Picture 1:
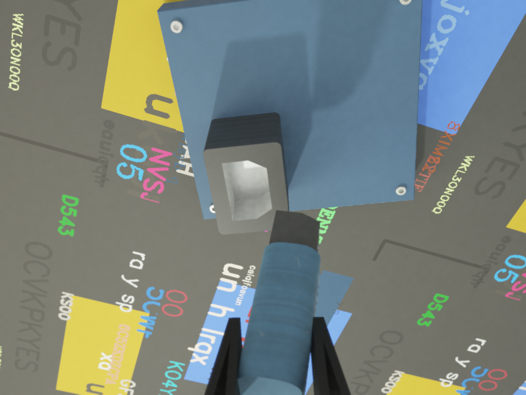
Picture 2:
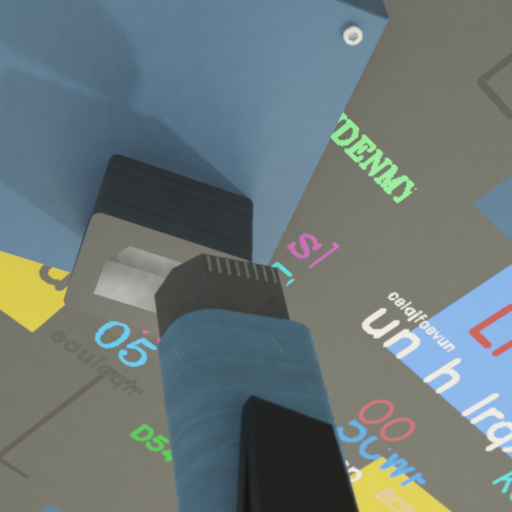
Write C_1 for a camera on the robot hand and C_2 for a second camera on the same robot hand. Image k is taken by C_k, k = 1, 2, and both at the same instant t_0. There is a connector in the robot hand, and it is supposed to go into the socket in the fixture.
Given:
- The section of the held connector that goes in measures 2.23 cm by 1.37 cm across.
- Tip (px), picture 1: (298, 233)
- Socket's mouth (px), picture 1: (248, 191)
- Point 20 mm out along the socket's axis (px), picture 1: (245, 225)
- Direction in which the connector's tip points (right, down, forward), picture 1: [0.18, -0.76, 0.63]
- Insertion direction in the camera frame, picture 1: [0.01, -0.53, 0.85]
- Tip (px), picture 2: (223, 281)
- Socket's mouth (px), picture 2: (156, 284)
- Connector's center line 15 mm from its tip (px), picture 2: (236, 349)
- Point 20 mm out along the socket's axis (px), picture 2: (145, 348)
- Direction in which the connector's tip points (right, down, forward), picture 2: [-0.17, -0.76, 0.63]
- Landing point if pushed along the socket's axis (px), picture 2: (225, 241)
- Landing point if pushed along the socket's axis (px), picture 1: (296, 210)
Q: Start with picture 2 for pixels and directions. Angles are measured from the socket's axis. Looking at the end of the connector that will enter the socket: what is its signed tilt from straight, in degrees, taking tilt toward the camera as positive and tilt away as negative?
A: 15.9°
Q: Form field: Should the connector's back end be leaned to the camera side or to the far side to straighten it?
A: The back end should be leaned 15.9° to the camera side.
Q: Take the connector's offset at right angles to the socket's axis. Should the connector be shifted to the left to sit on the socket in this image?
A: Yes
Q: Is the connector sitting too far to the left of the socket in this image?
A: No
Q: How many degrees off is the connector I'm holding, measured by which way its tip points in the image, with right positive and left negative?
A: -13.2°
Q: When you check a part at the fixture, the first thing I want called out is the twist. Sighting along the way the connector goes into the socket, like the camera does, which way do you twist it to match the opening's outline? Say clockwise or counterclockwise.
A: counterclockwise
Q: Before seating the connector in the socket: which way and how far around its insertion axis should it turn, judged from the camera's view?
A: counterclockwise 5.7°
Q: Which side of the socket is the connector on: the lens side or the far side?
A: the lens side
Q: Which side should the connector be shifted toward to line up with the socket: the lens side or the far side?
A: the far side
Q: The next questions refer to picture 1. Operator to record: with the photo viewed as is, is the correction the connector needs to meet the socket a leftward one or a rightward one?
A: Leftward
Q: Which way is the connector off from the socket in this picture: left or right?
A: right
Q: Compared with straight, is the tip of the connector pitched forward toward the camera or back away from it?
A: The tip is pitched forward toward the camera.
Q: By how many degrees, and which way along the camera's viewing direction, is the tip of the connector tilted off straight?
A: 18.1° toward the camera
